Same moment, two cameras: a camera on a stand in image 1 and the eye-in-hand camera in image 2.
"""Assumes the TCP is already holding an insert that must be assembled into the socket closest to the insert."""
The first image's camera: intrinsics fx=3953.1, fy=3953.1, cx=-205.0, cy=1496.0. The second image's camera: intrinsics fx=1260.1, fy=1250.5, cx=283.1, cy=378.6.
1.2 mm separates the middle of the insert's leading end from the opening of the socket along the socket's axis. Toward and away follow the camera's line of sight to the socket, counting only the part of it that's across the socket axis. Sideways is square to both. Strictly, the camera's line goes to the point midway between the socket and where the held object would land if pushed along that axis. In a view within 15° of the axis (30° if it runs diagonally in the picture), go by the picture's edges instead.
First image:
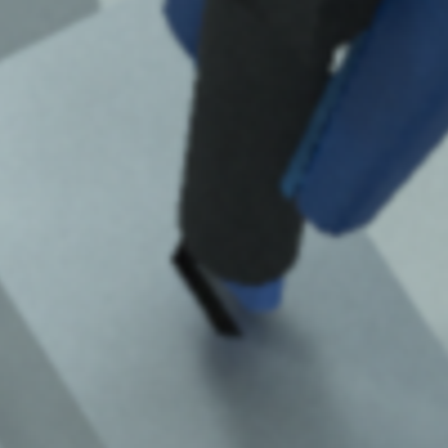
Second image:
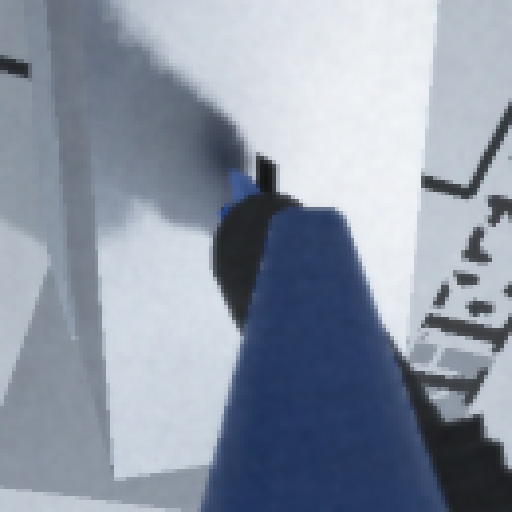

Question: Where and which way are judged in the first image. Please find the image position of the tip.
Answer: (231, 278)
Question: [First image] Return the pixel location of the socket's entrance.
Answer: (203, 293)
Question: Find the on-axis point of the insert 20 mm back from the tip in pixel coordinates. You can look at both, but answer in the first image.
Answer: (249, 159)
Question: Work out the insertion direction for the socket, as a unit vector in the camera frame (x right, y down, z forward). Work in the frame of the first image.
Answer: [0.02, 0.25, 0.97]
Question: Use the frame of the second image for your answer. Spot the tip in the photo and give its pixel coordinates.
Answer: (243, 212)
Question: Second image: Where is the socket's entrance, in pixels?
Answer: (266, 208)
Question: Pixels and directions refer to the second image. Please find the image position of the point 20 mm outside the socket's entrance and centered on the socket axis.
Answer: (326, 311)
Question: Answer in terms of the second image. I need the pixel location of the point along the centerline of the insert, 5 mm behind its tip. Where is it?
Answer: (256, 235)
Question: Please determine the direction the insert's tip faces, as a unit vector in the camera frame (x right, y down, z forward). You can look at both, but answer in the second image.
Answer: [-0.28, -0.56, 0.78]
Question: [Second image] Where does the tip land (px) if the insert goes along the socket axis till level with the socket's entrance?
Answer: (240, 206)
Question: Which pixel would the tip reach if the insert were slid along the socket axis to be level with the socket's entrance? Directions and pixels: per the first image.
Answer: (230, 285)
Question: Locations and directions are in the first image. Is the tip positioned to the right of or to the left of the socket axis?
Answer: right
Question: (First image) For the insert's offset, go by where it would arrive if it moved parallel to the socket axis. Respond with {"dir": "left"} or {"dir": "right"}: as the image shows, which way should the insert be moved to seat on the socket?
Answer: {"dir": "left"}
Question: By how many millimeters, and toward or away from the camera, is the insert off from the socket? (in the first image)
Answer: 1.2 mm away from the camera.
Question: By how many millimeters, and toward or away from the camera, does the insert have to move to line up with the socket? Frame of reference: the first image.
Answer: 1.2 mm toward the camera.
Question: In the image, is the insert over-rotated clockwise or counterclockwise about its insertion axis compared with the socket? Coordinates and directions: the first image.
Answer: counterclockwise
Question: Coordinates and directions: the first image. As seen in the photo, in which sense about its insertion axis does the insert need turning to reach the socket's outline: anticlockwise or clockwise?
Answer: clockwise
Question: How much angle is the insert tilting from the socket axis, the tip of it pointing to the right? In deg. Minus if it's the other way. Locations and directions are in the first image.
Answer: 0
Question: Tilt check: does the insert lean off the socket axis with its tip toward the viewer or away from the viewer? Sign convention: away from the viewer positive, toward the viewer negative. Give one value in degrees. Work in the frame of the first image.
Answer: 0
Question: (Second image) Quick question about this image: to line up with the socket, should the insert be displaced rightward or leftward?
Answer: It should be displaced rightward.
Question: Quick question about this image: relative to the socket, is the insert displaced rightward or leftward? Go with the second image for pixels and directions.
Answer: It's displaced leftward.
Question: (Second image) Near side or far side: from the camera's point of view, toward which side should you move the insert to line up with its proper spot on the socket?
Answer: Far side
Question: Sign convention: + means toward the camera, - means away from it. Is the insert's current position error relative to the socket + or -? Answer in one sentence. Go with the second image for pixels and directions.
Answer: The error is +.
